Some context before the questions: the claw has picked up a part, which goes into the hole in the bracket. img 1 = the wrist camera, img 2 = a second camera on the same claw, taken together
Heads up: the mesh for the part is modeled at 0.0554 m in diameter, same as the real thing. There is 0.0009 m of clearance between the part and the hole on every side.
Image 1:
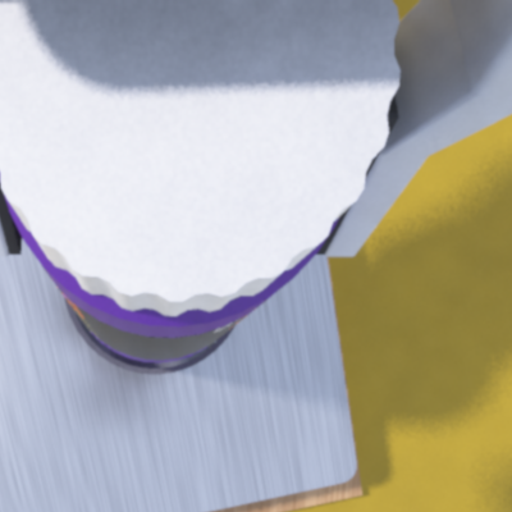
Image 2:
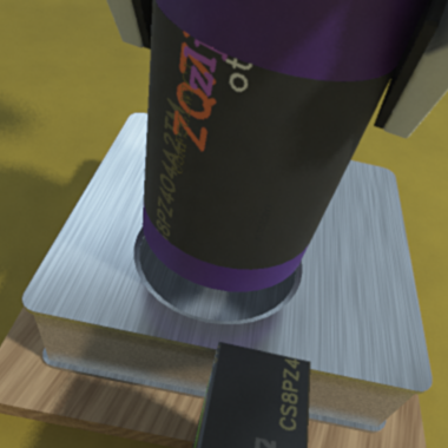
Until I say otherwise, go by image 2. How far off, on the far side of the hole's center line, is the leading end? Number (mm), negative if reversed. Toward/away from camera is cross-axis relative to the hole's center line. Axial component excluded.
0.0
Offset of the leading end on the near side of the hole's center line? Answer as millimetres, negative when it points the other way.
0.0
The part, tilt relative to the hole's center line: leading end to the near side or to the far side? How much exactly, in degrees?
1° to the far side
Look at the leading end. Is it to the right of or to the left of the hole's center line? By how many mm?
0.0 mm
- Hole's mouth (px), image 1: (155, 278)
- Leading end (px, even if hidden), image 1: (158, 270)
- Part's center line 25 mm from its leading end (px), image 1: (161, 246)
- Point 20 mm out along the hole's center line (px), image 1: (160, 262)
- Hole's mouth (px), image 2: (220, 253)
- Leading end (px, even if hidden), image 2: (225, 230)
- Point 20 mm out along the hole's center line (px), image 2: (228, 211)
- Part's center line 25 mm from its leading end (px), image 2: (240, 170)
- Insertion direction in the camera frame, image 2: [-0.16, 0.63, 0.76]
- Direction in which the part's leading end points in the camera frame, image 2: [-0.20, 0.61, 0.76]
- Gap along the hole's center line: 11.7 mm
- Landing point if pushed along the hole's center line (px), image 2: (220, 253)
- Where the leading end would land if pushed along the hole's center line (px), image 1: (155, 278)
